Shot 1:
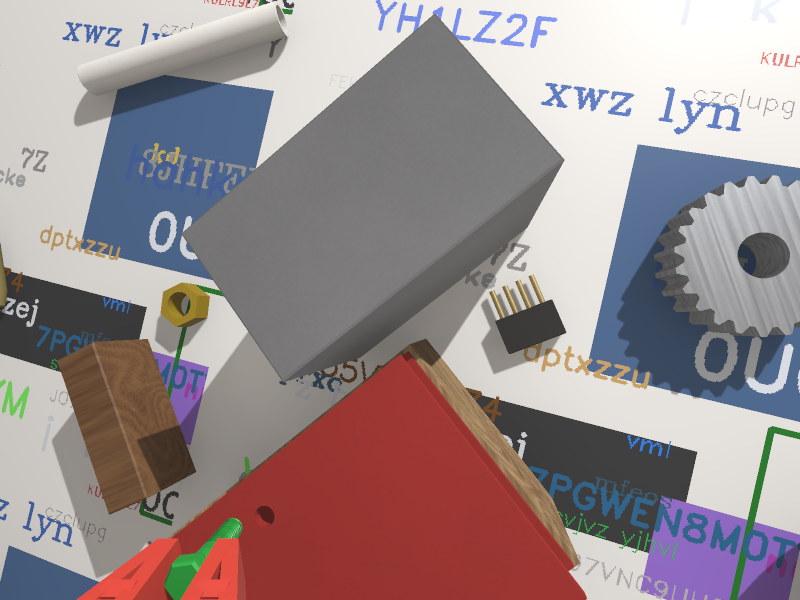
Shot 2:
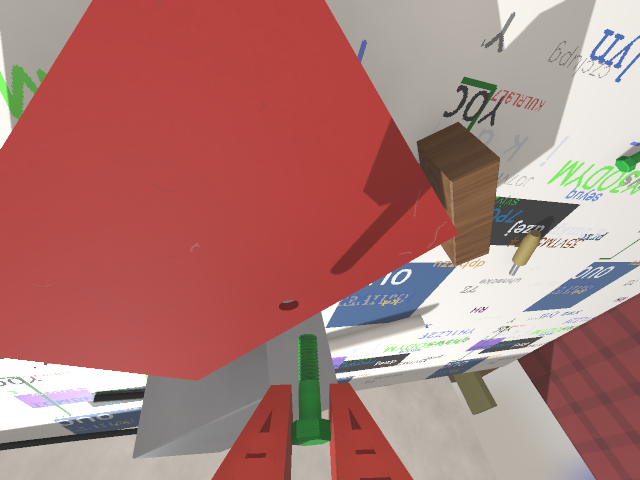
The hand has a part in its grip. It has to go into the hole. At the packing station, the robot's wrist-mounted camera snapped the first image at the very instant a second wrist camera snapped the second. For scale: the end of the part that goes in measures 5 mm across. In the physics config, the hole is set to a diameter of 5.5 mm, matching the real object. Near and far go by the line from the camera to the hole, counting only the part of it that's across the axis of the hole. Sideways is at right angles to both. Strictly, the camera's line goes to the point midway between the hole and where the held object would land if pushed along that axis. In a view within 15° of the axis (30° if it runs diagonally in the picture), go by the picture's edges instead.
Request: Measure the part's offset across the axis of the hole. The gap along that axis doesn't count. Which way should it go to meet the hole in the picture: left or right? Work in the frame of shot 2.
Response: Left
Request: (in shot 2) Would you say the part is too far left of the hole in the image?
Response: No
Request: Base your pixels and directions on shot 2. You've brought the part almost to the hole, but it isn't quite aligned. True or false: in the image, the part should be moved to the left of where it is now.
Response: True
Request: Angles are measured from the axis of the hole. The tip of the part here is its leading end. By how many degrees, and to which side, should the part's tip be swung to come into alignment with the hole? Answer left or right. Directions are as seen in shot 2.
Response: 8 degrees, left
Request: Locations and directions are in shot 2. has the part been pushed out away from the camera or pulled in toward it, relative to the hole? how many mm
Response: pushed out away from the camera, 1.3 mm
